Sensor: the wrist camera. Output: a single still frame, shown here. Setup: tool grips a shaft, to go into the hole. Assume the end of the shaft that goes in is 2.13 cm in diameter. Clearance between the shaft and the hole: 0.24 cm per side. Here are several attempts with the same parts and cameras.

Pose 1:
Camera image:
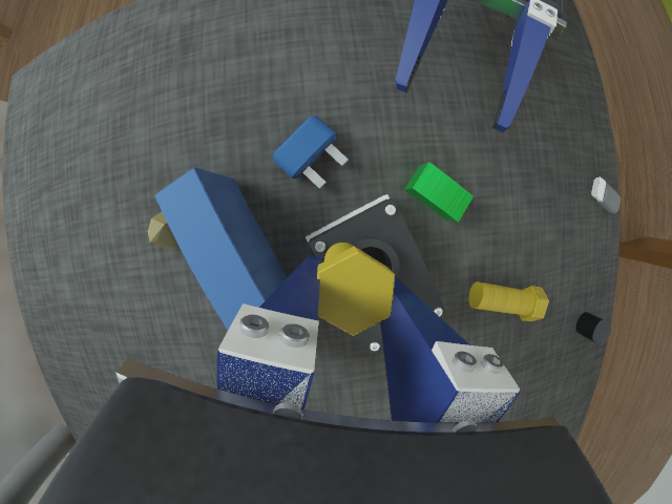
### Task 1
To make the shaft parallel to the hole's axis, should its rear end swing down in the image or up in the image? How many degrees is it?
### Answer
0°
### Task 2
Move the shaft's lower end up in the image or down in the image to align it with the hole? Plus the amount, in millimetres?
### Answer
5 mm down
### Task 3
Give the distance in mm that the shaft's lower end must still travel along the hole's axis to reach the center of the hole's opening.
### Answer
Can't tell exactly when looking along the axis: probably 0 to 13 mm. A look from the side would settle it.

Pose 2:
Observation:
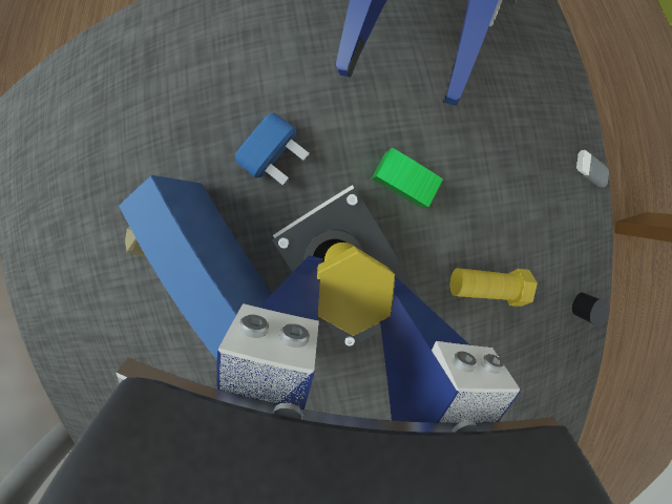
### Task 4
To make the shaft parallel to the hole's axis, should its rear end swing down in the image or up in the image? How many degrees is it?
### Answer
0°
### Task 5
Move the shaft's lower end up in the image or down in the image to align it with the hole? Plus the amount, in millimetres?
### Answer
0 mm
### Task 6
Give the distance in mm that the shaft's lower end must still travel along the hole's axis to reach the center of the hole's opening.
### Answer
Can't tell exactly when looking along the axis: probably 0 to 11 mm. A look from the side would settle it.

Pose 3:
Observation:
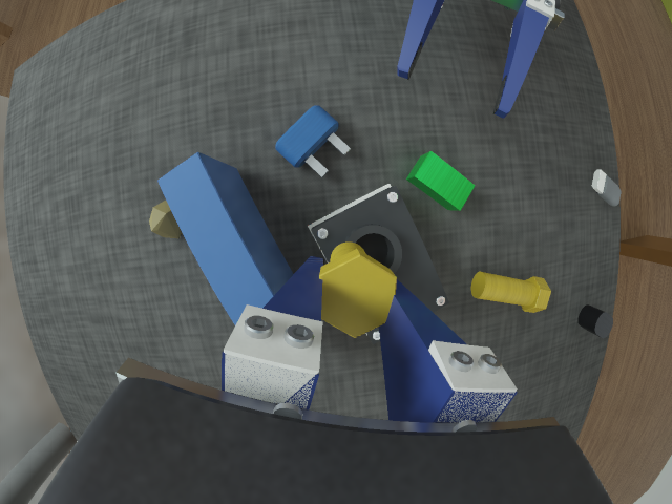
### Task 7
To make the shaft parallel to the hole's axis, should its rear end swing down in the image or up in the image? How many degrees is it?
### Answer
1° up
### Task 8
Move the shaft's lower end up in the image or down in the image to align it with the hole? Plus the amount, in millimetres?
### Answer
2 mm up
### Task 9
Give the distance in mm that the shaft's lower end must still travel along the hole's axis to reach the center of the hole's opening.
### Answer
Can't tell exactly when looking along the axis: probably 0 to 13 mm. A look from the side would settle it.

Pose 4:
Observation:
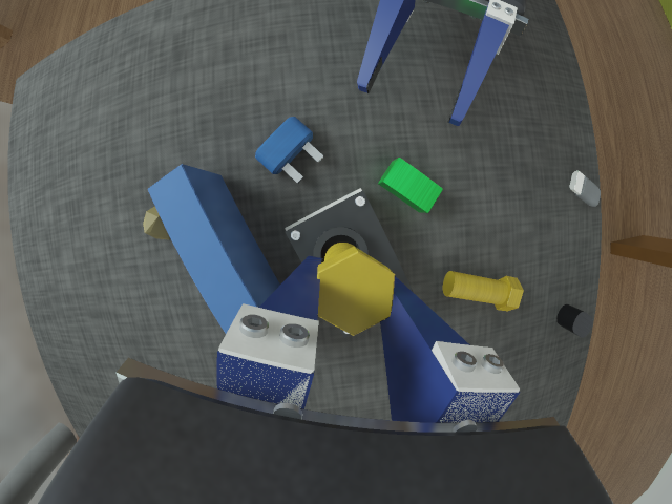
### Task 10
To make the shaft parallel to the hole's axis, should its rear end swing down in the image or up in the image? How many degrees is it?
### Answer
0°
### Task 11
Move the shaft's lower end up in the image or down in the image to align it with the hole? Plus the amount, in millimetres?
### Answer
0 mm
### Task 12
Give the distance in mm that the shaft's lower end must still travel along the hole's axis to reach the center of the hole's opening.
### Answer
Can't tell exactly when looking along the axis: probably 12 to 32 mm. A look from the side would settle it.

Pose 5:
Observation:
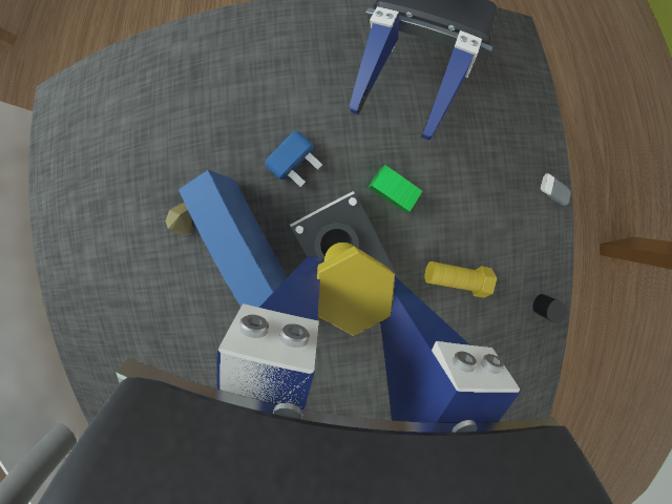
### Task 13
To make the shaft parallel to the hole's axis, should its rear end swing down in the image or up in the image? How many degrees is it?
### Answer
1° up
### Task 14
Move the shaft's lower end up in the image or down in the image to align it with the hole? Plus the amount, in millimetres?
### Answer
2 mm up
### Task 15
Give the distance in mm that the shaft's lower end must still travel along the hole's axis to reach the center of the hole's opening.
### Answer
Can't tell exactly when looking along the axis: probably 54 to 79 mm. A look from the side would settle it.

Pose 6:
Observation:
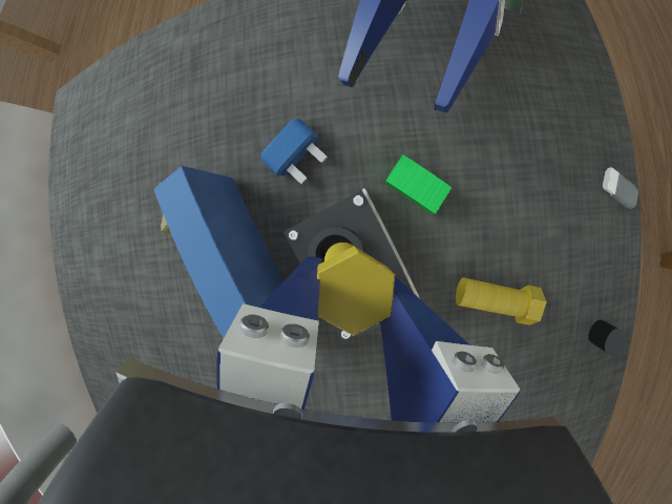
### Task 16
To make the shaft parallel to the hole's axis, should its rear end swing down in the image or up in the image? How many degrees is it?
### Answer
2° up
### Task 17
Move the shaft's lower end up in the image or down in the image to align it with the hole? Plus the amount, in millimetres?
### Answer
1 mm up
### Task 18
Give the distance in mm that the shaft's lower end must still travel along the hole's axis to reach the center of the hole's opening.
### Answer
Can't tell exactly when looking along the axis: probably 6 to 25 mm. A look from the side would settle it.

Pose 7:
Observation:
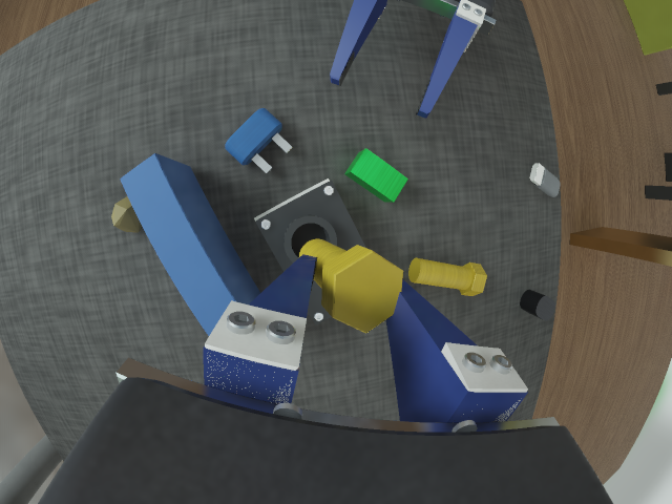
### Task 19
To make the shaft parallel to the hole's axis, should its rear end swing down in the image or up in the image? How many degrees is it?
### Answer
1° up
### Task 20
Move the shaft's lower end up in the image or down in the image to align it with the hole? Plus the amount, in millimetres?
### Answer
5 mm up
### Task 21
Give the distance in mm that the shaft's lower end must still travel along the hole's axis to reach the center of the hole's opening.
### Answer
Can't tell exactly when looking along the axis: probably 19 to 40 mm. A look from the side would settle it.

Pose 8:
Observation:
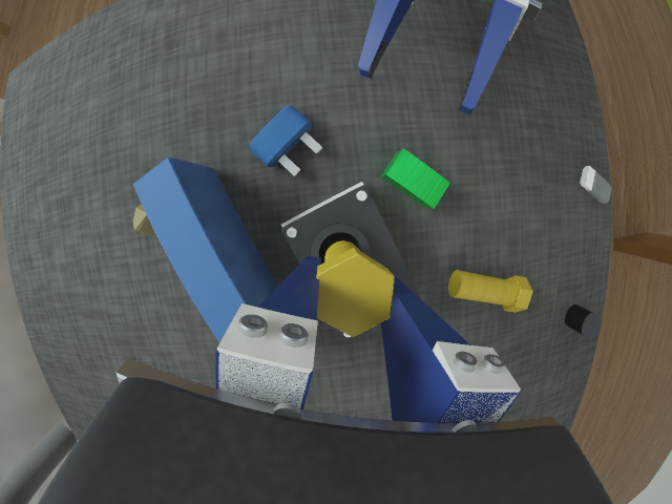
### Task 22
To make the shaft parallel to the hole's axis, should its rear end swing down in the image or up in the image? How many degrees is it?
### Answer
0°
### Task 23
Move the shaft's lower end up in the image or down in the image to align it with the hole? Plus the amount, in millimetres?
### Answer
2 mm up
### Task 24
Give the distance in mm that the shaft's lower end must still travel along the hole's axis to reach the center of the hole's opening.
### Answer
Can't tell exactly when looking along the axis: probably 0 to 17 mm. A look from the side would settle it.
